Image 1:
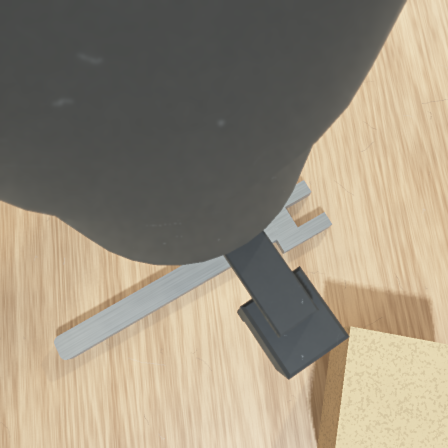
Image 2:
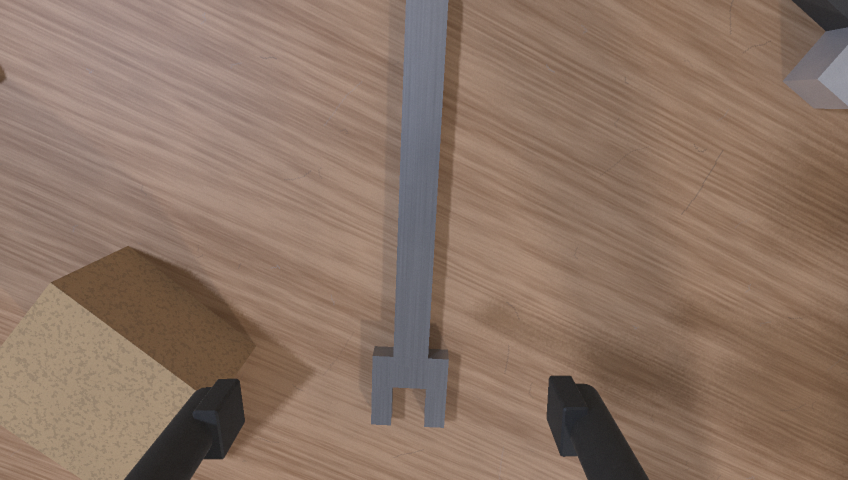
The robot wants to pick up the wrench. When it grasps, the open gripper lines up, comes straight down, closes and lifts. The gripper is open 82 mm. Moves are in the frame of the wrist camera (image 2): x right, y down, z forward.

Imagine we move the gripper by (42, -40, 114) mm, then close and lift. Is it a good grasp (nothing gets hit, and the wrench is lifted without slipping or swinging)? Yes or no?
No

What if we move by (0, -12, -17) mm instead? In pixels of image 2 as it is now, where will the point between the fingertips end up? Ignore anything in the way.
(390, 371)

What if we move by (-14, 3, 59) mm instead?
(366, 358)
